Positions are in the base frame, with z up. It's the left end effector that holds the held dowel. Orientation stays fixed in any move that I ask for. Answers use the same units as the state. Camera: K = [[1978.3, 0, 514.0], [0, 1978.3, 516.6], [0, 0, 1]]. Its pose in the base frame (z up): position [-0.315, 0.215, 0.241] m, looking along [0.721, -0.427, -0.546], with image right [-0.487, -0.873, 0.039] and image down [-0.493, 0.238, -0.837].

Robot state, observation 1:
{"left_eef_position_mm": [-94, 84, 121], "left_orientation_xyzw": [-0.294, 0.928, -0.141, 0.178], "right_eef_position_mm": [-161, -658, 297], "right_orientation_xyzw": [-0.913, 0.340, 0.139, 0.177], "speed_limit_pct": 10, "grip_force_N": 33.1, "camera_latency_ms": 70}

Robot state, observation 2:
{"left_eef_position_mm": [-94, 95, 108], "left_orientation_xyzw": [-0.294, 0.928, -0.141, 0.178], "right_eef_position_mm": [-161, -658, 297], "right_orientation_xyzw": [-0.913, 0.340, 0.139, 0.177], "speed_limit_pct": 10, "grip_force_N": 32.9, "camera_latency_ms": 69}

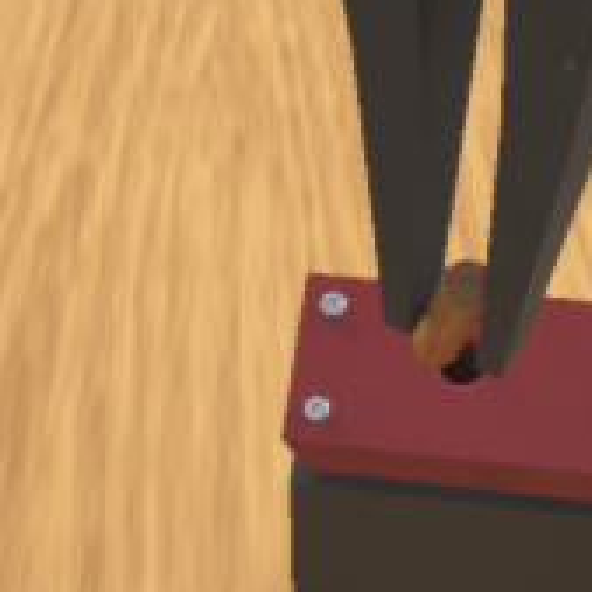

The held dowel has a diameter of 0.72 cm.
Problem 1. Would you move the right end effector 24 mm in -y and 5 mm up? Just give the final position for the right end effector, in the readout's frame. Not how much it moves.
[-161, -682, 302]

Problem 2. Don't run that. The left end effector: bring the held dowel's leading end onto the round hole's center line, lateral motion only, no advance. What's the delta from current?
[1, -3, 2]
